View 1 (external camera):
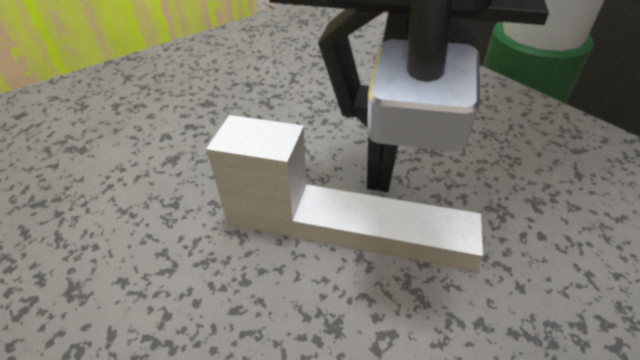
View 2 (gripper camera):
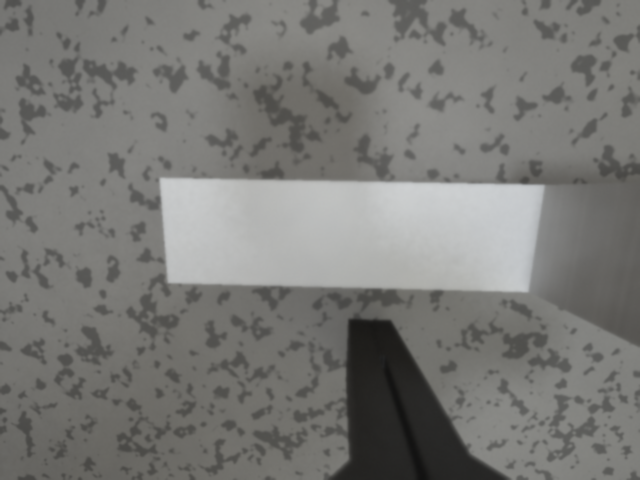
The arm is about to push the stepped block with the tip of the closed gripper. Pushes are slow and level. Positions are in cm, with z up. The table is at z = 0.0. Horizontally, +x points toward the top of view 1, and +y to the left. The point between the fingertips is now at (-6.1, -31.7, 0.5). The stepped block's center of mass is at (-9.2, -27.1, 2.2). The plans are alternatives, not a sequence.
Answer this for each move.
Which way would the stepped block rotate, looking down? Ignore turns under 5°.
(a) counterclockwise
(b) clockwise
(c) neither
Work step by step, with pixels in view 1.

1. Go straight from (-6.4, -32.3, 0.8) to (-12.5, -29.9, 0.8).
Center of mass: (309, 196)
Path: (390, 179) to (358, 256)
Looking along the push, its line passes 3.8 cm left of the center of mass.
Pushing on the left turns it clockwise.
Answer: b

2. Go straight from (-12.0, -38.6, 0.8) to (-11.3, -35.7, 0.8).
Center of mass: (309, 196)
Path: (513, 248) to (460, 238)
The line of the push goes through the center of mass.
That leaves almost no lever to turn it.
Answer: c

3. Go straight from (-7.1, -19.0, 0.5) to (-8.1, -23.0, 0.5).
Center of mass: (309, 196)
Path: (187, 192) to (245, 203)
Looking along the push, its line passes 0.1 cm left of the center of mass.
That leaves almost no lever to turn it.
Answer: c

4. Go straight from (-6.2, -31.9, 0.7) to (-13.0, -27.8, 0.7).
Center of mass: (309, 196)
Path: (382, 178) to (320, 266)
Looking along the push, its line passes 2.5 cm left of the center of mass.
Pushing on the left turns it clockwise.
Answer: b

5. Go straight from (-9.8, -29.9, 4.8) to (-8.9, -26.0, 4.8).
Center of mass: (309, 196)
Path: (359, 171) to (287, 160)
The line of the push goes through the center of mass.
That leaves almost no lever to turn it.
Answer: c

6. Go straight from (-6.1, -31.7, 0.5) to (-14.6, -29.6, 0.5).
Center of mass: (309, 196)
Path: (379, 178) to (356, 294)
Looking along the push, its line passes 3.7 cm left of the center of mass.
Pushing on the left turns it clockwise.
Answer: b

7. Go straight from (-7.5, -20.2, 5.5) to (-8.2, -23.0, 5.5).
Center of mass: (309, 196)
Path: (185, 134) to (232, 142)
The line of the push goes through the center of mass.
That leaves almost no lever to turn it.
Answer: c

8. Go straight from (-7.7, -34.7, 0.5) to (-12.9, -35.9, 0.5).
Center of mass: (309, 196)
Path: (428, 196) to (468, 266)
Looking along the push, its line passes 7.7 cm left of the center of mass.
Pushing on the left turns it clockwise.
Answer: b
